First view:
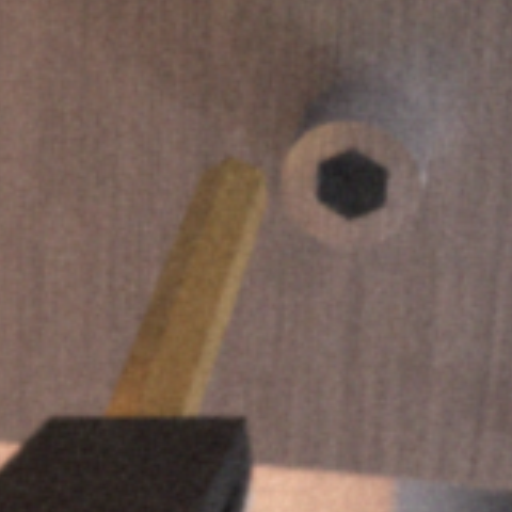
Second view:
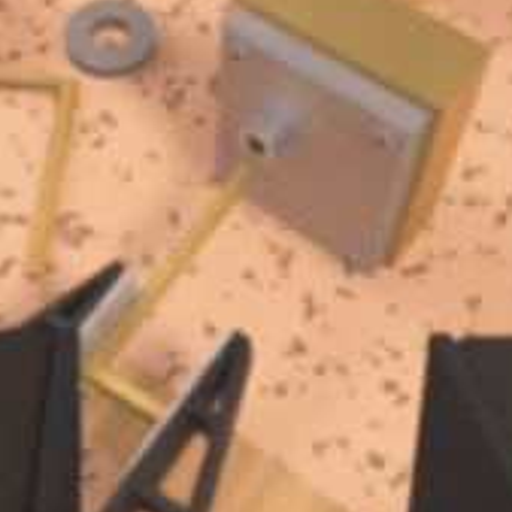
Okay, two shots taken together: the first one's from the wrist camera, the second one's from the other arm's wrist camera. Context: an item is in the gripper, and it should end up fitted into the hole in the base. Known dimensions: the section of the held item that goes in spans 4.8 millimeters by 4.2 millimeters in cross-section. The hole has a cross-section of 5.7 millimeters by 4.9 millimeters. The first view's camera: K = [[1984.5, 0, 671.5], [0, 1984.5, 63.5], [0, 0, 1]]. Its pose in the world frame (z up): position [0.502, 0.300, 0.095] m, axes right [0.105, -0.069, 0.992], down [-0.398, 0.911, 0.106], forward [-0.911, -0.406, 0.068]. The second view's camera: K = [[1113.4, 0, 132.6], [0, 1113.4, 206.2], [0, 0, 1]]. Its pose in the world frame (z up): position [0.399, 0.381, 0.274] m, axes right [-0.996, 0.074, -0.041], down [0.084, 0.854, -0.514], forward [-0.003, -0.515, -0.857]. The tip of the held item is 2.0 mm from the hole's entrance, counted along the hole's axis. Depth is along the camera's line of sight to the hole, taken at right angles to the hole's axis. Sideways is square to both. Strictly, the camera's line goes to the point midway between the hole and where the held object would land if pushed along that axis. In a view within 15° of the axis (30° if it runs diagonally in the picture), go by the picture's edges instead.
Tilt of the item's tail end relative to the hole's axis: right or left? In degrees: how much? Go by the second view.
3° right

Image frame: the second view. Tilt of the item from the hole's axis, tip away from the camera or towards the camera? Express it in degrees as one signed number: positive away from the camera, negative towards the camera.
1

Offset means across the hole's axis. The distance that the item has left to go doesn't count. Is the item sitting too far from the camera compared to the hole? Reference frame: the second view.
Yes

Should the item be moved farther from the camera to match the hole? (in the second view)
No

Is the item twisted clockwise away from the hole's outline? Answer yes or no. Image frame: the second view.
No

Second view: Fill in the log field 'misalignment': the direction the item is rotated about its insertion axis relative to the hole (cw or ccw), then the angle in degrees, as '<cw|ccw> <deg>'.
ccw 6
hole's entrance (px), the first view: (351, 184)
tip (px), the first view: (235, 185)
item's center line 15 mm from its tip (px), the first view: (190, 307)
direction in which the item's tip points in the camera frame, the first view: [-0.02, -0.44, 0.90]
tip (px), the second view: (247, 171)
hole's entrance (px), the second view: (255, 145)
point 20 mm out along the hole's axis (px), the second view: (196, 211)
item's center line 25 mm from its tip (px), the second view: (180, 257)
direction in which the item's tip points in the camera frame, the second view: [0.58, -0.71, 0.40]
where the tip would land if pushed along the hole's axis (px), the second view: (253, 164)
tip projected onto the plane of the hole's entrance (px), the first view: (241, 171)

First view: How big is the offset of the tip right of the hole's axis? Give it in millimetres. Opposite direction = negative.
-7.4

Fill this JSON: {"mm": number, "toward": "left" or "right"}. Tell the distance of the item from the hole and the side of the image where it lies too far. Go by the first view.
{"mm": 7.4, "toward": "left"}
